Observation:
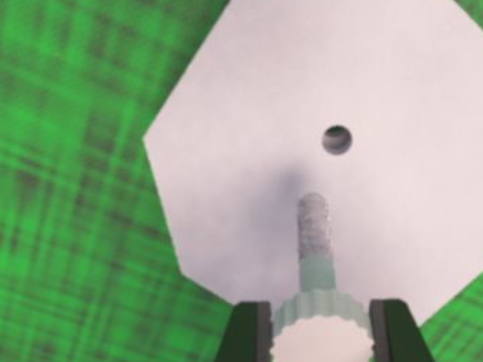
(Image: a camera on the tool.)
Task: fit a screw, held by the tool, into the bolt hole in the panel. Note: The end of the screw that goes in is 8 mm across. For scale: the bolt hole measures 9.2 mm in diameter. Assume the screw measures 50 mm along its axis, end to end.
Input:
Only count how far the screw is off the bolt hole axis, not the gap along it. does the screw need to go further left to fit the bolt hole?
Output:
no

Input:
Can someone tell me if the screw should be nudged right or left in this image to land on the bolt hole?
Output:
It should be nudged right.

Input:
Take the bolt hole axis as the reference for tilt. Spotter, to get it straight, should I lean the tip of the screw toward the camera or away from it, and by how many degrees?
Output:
Away from the camera, 7.1°

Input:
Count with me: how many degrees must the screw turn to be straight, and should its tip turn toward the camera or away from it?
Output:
7.1 degrees, away from the camera.

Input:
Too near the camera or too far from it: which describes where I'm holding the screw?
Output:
Too far from it.

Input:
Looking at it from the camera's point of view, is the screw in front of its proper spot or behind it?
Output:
behind
